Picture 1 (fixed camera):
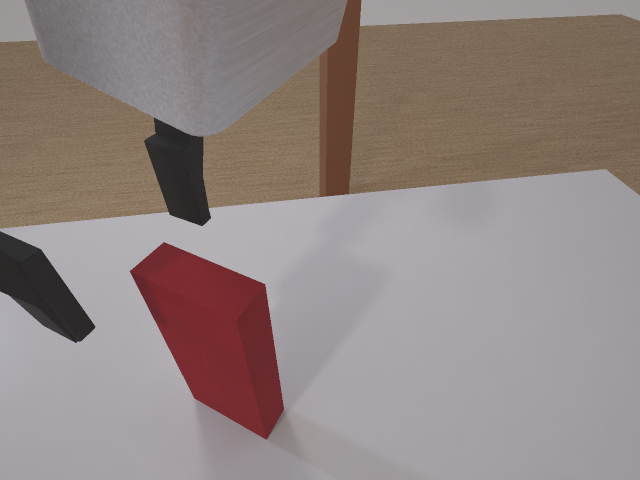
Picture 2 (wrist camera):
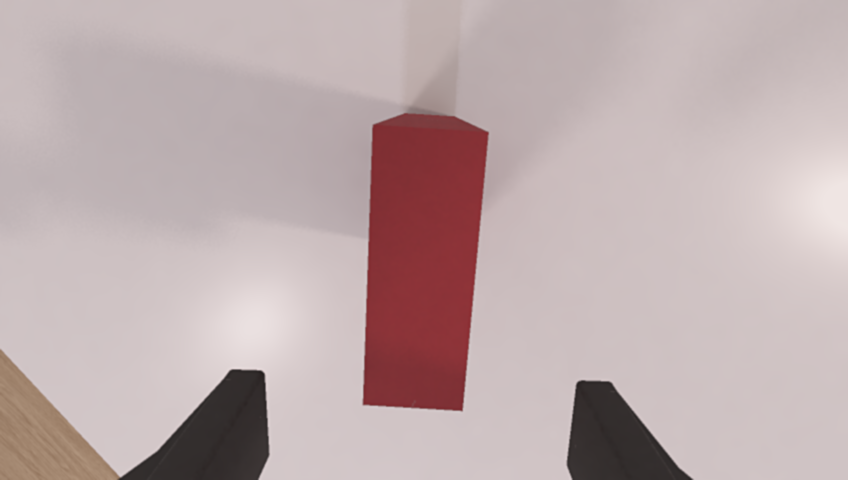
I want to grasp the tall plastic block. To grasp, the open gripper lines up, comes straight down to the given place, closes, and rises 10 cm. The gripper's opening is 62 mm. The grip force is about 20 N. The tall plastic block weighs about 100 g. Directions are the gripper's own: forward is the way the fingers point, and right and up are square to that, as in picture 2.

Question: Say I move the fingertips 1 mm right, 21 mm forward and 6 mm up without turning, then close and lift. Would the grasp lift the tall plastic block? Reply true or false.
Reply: true

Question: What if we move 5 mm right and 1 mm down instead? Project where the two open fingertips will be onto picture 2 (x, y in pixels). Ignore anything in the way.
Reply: [290, 420] and [591, 430]

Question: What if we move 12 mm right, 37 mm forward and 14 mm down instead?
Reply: [352, 383] and [572, 390]
